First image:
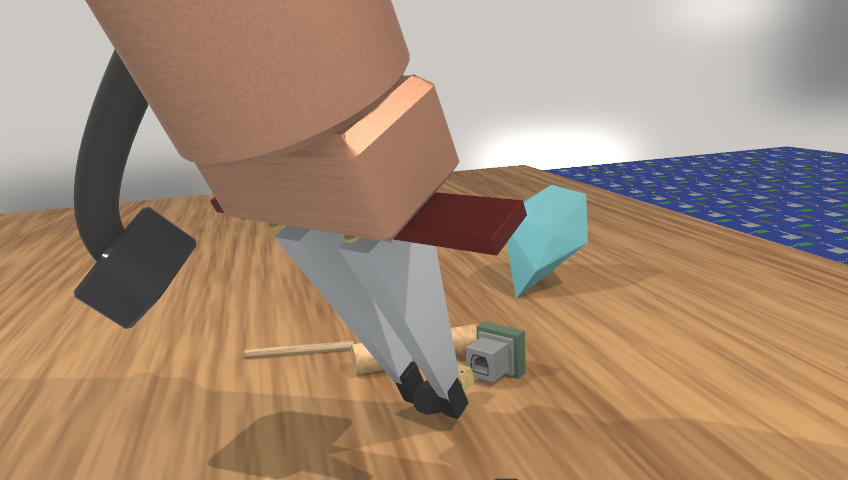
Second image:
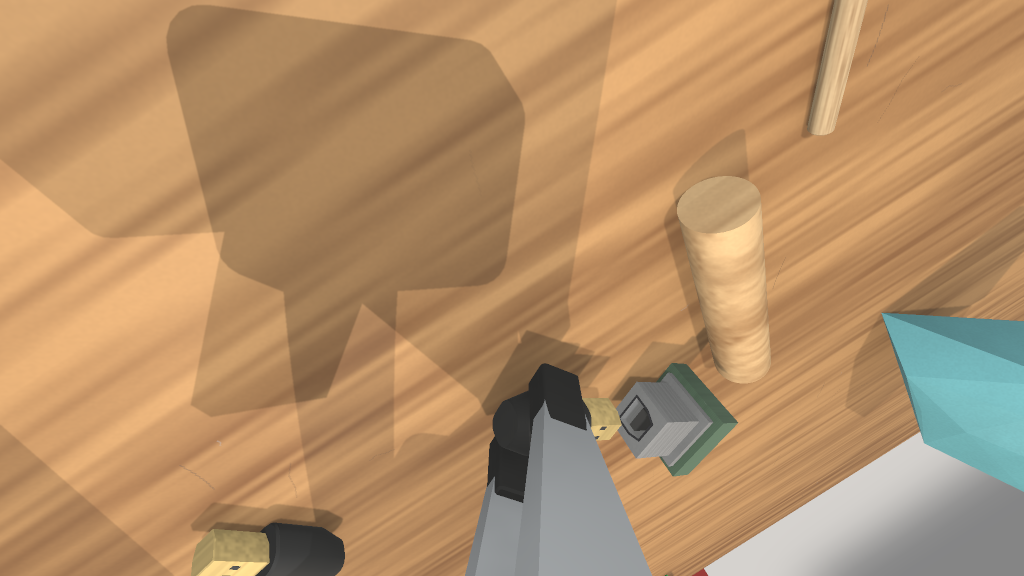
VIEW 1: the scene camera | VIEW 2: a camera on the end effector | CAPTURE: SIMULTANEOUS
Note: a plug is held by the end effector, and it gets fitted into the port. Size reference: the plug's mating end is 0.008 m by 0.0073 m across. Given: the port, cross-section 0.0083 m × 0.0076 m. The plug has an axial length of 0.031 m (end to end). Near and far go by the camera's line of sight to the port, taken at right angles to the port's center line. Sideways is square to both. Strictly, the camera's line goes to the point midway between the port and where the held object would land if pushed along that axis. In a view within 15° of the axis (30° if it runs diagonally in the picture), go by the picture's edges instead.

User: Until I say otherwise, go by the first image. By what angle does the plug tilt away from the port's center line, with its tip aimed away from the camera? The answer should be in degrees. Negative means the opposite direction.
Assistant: 0
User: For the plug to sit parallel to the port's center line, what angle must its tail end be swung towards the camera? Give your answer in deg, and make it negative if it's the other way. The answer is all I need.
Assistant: 0
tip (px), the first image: [466, 373]
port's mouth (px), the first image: [479, 364]
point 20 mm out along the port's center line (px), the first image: [453, 382]
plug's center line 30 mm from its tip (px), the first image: [424, 402]
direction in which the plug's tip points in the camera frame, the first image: [0.61, -0.23, 0.76]
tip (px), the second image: [608, 420]
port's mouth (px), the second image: [636, 419]
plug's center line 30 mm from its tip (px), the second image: [509, 423]
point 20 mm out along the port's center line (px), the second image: [579, 421]
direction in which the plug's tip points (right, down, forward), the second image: [0.82, 0.13, 0.56]
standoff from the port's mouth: 10.3 mm
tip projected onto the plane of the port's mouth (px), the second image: [636, 419]
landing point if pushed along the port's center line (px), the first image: [479, 364]
